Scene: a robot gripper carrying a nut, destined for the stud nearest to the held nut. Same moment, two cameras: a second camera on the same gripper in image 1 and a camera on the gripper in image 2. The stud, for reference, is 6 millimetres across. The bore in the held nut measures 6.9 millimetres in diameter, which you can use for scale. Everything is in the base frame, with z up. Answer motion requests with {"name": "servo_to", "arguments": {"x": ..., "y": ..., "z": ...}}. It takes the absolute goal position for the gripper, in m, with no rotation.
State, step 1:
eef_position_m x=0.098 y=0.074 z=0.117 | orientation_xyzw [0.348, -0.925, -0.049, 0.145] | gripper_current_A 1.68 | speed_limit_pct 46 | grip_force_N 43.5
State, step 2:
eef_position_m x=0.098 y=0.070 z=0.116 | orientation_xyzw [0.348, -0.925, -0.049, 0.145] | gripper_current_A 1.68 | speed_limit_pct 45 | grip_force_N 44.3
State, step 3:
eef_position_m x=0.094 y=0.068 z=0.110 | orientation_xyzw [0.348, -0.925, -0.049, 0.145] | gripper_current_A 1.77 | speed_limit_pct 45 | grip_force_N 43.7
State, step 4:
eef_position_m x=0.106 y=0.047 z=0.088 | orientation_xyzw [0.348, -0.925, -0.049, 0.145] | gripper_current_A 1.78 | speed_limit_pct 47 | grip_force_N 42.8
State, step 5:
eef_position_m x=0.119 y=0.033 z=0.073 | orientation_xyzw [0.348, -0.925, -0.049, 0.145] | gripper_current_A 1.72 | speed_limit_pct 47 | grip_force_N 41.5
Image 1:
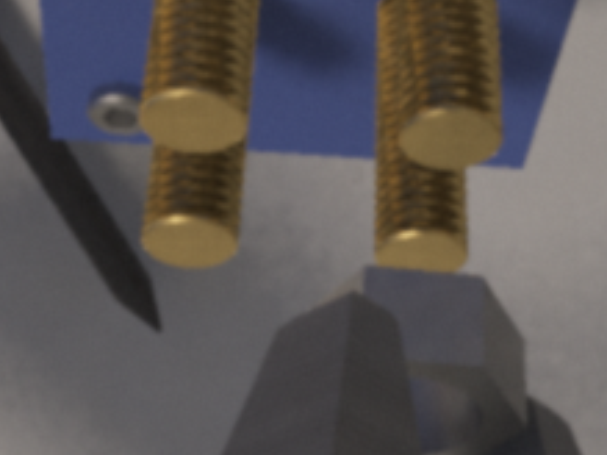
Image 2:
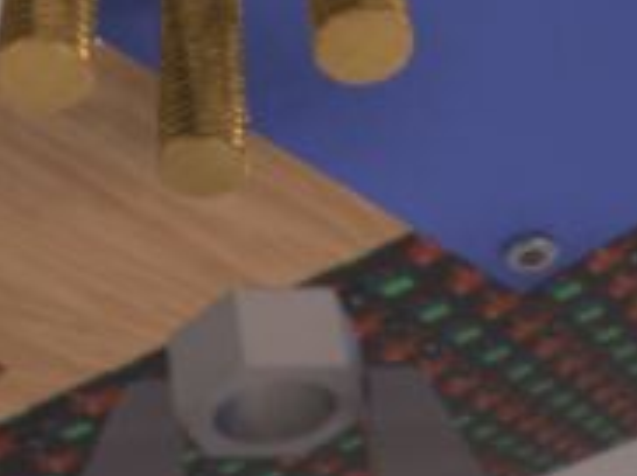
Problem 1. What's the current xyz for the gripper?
x=0.119 y=0.033 z=0.073
